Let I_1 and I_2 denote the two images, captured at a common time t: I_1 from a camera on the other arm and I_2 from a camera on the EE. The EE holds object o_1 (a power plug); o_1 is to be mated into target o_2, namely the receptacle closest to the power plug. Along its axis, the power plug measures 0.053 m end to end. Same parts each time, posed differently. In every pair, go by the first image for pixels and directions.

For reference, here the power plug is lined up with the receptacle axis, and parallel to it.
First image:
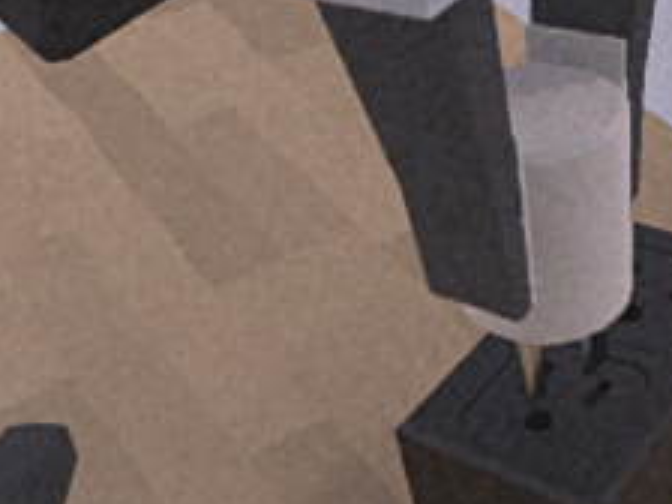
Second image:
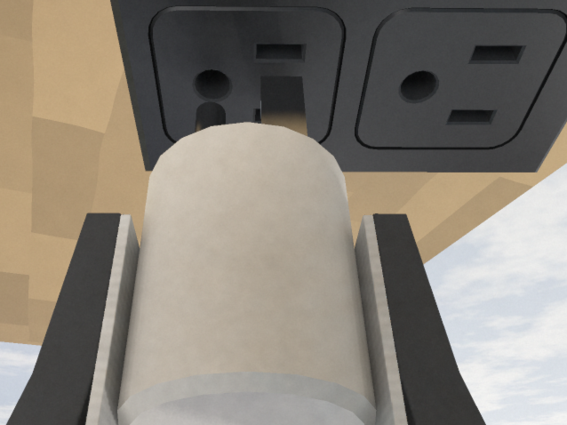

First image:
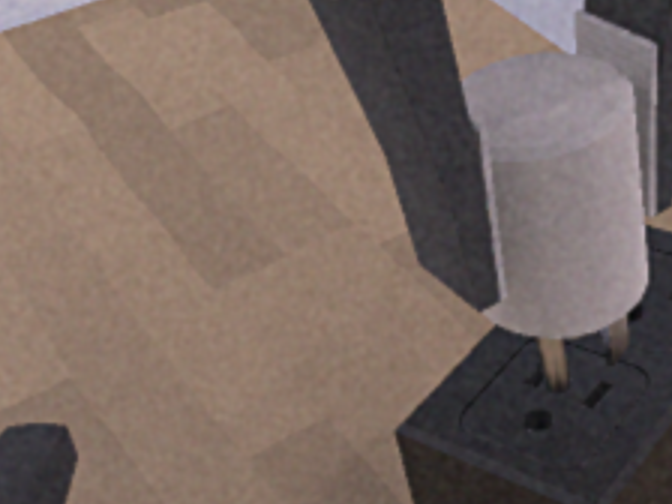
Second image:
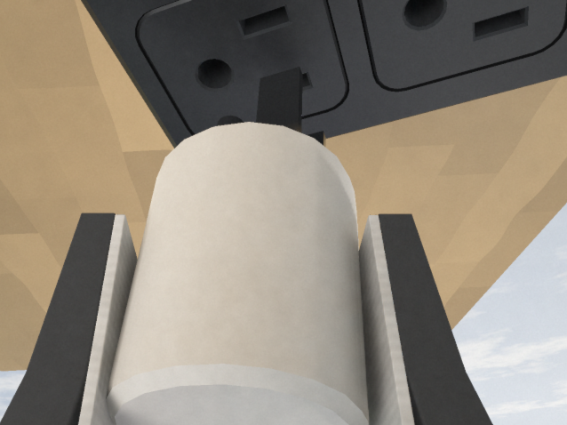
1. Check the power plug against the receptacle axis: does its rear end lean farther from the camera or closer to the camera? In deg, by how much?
closer, 1 deg
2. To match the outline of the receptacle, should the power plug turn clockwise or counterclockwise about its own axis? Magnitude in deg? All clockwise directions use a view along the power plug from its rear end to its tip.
clockwise, 2 deg
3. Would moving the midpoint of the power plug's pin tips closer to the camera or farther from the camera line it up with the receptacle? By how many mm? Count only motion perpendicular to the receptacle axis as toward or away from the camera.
farther, 0.9 mm
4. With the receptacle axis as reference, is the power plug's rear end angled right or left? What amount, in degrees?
left, 4 deg
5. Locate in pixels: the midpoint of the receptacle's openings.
(554, 399)

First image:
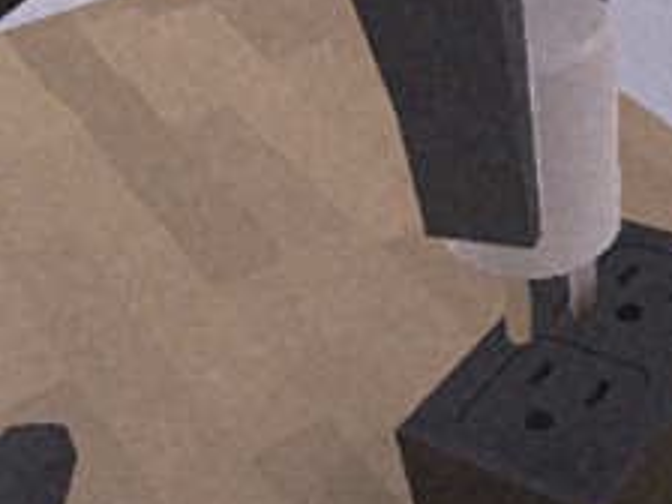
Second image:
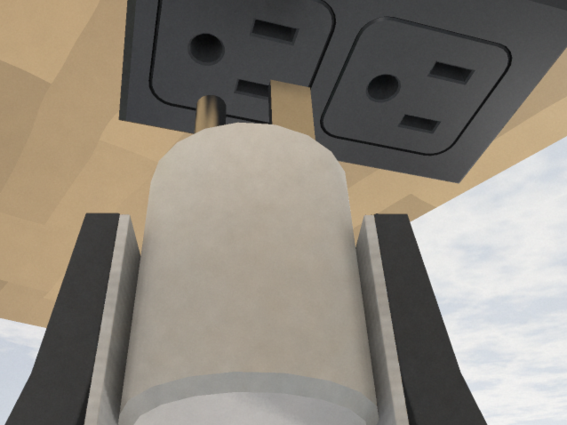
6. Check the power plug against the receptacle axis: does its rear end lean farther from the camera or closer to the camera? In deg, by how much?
0 deg
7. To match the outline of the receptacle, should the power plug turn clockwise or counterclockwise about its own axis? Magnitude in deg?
clockwise, 1 deg
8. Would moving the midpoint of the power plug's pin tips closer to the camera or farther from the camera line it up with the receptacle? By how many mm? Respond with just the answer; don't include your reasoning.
closer, 2.5 mm
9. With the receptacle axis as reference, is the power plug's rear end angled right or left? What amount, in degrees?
0 deg
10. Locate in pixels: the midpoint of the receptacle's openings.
(554, 399)

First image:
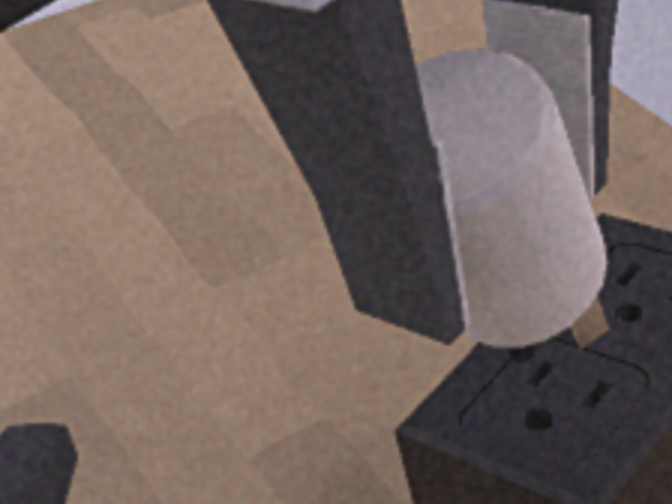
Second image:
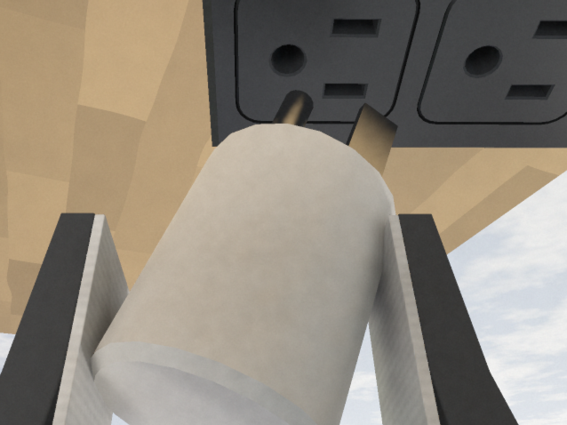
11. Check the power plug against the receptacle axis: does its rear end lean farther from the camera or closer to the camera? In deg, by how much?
closer, 16 deg
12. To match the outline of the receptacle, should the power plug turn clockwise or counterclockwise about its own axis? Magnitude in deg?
counterclockwise, 27 deg
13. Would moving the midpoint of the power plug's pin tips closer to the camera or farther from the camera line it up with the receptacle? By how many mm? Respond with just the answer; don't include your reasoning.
closer, 0.2 mm
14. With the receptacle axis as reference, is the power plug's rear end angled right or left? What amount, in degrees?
left, 12 deg
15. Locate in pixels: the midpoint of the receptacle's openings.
(554, 399)
